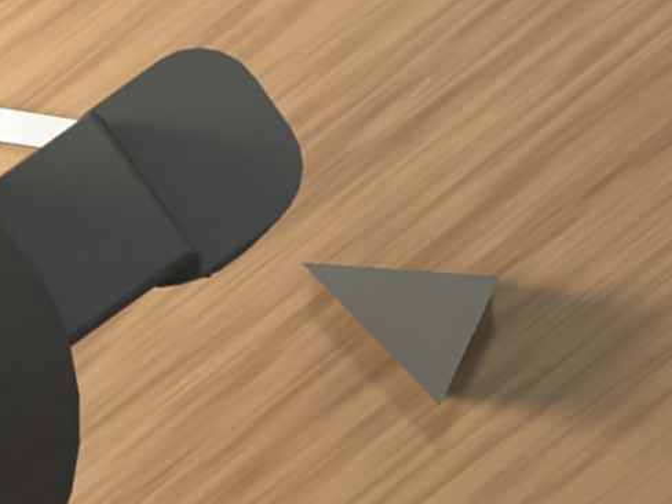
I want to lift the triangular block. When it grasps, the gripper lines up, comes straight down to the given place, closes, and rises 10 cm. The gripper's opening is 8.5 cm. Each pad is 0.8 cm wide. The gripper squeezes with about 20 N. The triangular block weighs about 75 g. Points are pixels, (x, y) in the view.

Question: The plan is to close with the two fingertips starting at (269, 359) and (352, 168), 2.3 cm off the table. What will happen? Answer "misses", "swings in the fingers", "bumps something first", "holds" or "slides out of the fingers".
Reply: holds
